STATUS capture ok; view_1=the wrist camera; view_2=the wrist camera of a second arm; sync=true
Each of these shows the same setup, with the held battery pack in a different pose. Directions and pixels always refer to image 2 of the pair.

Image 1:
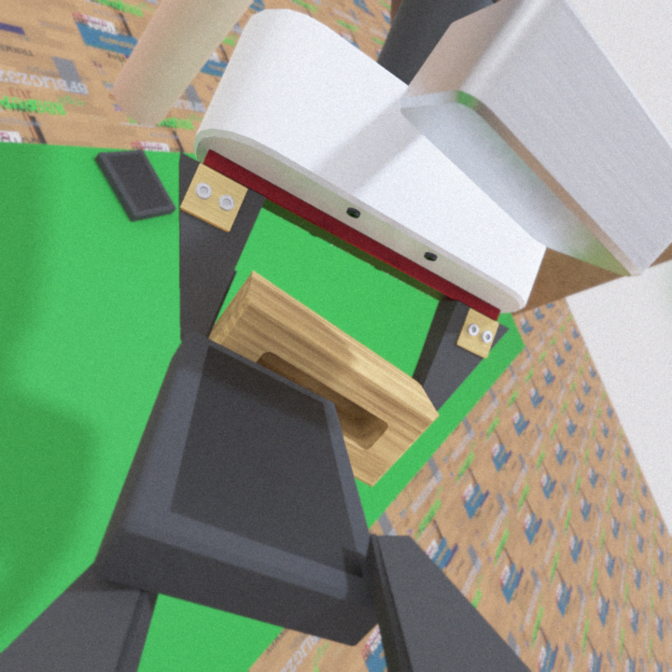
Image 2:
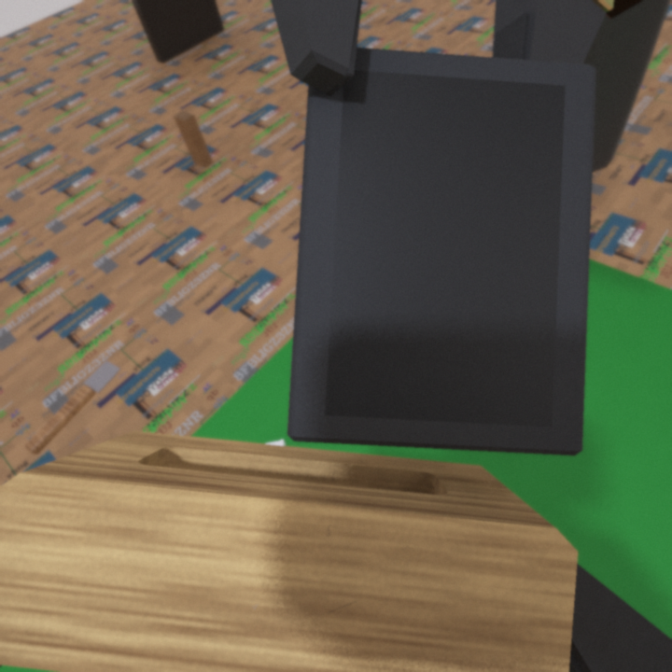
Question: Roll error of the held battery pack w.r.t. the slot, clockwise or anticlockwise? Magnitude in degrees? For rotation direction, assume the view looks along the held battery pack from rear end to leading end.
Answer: Anticlockwise, 3 deg
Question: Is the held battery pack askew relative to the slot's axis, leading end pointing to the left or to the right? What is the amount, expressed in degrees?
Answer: Right, 2 deg
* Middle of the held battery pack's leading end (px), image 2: (428, 442)
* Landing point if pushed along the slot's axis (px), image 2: (425, 480)
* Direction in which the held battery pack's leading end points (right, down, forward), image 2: [-0.06, 1.00, -0.04]

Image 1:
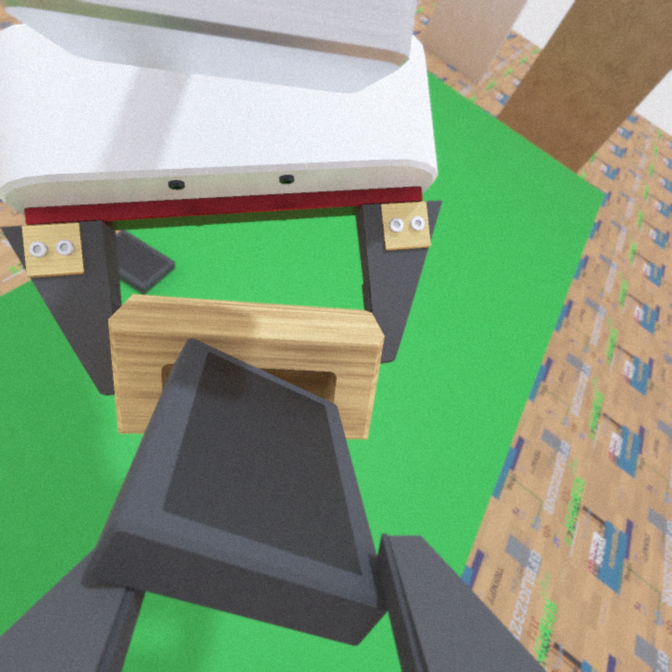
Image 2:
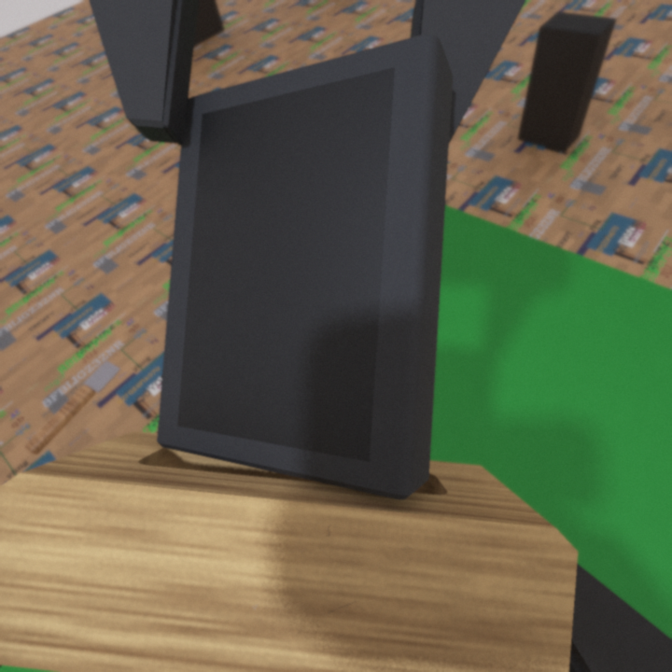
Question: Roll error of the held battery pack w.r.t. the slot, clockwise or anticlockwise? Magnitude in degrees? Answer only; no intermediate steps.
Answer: Clockwise, 26 deg
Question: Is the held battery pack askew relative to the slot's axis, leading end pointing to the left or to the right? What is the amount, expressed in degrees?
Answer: Right, 2 deg
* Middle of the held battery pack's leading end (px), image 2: (280, 463)
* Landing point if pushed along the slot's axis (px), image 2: (280, 468)
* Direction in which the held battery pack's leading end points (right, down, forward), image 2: [-0.07, 1.00, -0.03]
